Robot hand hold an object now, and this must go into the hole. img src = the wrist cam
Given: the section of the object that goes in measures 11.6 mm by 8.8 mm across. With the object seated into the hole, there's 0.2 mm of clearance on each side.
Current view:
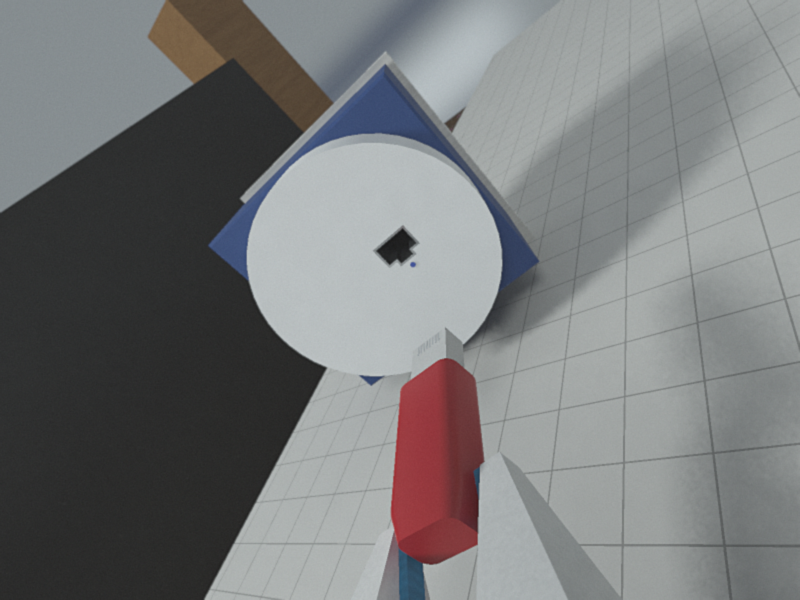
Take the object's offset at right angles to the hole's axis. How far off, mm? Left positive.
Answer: -9 mm
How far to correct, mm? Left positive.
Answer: 9 mm
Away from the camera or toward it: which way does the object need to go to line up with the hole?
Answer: toward
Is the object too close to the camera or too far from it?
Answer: Too far
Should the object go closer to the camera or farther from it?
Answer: Closer
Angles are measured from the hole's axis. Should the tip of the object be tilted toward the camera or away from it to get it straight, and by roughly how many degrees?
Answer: Away from the camera, 4.1°
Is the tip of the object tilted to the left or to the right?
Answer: The tip is tilted to the right.
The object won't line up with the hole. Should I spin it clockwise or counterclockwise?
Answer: Spin it 3.7° clockwise.
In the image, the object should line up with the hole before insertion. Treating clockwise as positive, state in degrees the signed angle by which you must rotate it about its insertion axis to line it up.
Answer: +3.7°
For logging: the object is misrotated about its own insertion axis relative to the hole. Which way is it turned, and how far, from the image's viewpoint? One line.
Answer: counterclockwise 3.7 degrees
